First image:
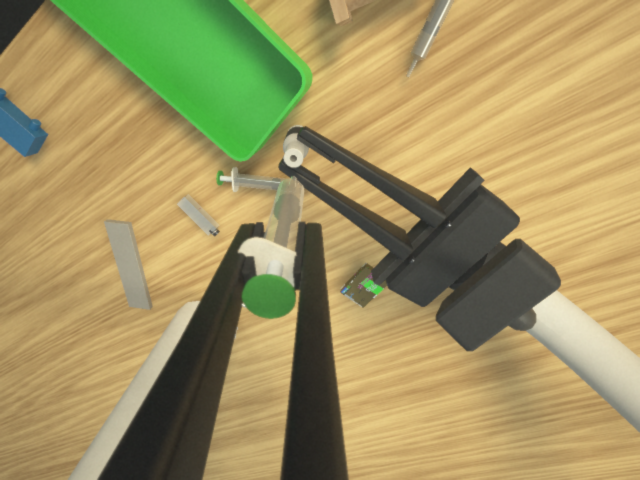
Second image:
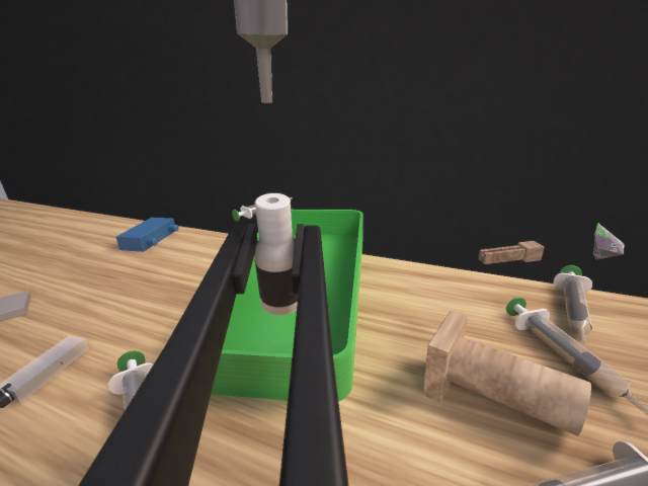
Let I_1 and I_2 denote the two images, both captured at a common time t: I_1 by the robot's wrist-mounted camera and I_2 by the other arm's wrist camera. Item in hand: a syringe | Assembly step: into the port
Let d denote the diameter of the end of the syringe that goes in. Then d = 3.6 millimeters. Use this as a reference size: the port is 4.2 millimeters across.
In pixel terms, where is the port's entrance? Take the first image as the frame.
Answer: x=293, y=158
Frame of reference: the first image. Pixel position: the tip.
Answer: x=293, y=178
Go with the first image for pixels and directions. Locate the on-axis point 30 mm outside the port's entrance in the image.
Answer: x=288, y=179
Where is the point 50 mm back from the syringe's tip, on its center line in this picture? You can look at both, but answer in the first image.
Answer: x=283, y=228
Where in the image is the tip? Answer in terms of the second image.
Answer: x=266, y=101
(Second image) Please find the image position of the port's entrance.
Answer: x=272, y=200
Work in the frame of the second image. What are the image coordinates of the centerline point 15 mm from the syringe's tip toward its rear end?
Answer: x=262, y=35
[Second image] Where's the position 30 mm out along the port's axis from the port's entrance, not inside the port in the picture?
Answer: x=262, y=99
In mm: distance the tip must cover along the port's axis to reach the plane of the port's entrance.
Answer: 29.7 mm
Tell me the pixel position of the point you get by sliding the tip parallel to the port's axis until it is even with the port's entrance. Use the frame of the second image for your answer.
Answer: x=275, y=203
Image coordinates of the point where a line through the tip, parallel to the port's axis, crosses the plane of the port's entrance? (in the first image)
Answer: x=297, y=158
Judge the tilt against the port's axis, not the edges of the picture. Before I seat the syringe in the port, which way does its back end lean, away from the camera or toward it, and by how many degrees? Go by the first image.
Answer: Toward the camera, by 2 degrees.
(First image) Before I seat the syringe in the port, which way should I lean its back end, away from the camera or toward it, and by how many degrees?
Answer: Away from the camera, by 2 degrees.
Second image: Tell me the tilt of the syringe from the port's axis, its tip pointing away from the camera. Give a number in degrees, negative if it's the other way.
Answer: 0
